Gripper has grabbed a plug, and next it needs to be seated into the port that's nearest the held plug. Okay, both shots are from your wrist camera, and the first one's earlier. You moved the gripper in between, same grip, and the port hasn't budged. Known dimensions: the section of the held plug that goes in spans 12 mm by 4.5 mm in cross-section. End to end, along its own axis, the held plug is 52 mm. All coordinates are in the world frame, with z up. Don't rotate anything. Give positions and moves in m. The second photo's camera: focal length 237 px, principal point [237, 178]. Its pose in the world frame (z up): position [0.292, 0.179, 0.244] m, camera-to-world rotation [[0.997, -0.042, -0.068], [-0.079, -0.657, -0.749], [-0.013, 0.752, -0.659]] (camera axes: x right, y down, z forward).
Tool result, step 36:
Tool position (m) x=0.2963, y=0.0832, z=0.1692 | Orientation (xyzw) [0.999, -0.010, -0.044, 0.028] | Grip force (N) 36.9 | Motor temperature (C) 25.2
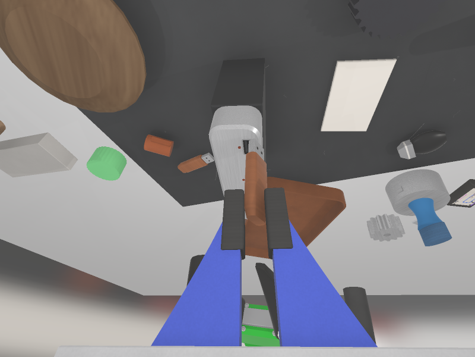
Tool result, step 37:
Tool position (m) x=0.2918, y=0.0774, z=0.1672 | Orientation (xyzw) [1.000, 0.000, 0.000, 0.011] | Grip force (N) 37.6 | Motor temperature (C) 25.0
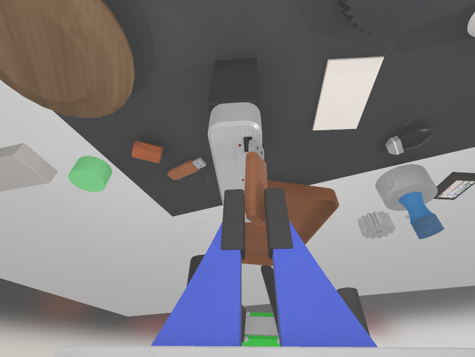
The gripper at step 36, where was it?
x=0.2963, y=0.0832, z=0.1692
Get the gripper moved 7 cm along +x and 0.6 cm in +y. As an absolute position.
x=0.3618, y=0.0834, z=0.1672
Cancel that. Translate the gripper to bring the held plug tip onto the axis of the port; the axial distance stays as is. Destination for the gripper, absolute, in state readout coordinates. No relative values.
x=0.2865, y=0.0768, z=0.1672
